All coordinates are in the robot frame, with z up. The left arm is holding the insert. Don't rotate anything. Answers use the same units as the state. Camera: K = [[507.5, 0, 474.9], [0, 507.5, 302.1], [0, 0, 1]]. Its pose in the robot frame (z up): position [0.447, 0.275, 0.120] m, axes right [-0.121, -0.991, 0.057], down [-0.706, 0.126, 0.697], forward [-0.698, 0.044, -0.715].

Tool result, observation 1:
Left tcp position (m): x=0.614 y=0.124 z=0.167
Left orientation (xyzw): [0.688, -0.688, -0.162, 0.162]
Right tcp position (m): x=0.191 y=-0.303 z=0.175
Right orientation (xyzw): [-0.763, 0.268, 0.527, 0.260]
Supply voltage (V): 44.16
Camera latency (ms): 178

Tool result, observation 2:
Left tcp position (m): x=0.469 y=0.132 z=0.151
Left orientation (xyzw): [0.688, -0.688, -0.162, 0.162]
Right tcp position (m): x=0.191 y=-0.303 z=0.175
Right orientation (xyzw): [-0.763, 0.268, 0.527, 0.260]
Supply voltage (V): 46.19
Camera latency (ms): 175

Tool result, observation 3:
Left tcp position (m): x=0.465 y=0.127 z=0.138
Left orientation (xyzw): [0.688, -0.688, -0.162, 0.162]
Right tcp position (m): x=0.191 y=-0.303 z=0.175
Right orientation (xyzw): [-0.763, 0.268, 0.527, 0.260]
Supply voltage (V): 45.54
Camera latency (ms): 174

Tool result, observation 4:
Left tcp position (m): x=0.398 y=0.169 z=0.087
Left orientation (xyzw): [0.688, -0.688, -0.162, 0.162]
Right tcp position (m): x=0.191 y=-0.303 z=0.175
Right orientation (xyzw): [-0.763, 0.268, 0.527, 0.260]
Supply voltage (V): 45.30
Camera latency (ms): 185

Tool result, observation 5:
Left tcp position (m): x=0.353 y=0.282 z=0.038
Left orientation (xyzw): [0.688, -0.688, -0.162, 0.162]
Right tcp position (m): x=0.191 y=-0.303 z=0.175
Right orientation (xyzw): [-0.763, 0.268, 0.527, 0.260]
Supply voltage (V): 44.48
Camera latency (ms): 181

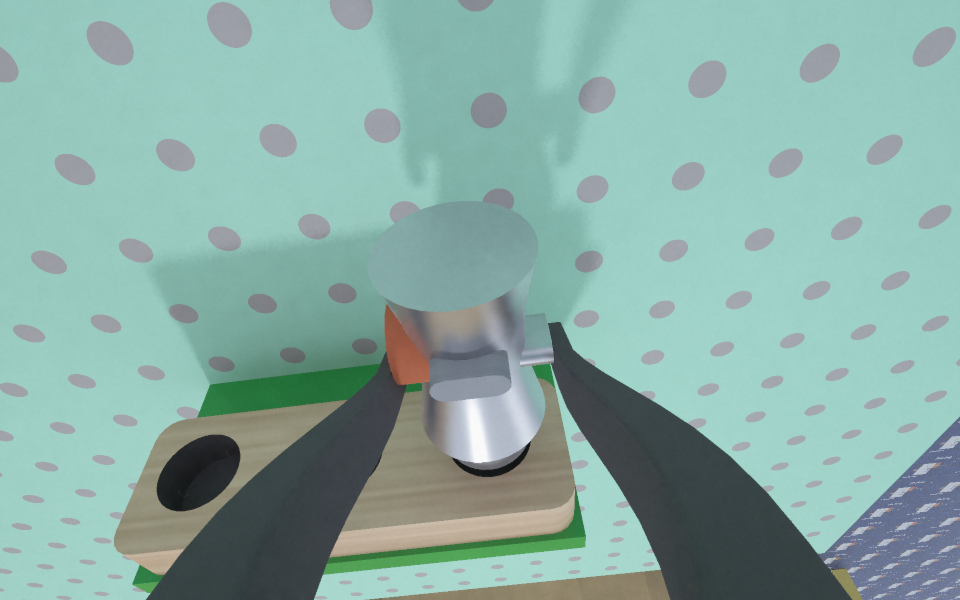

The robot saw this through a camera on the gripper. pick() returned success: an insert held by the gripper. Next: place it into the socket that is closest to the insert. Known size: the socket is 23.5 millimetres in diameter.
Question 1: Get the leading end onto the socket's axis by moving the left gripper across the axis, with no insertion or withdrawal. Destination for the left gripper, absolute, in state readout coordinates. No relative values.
x=0.353 y=0.282 z=0.038
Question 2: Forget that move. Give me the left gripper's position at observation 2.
x=0.469 y=0.132 z=0.151
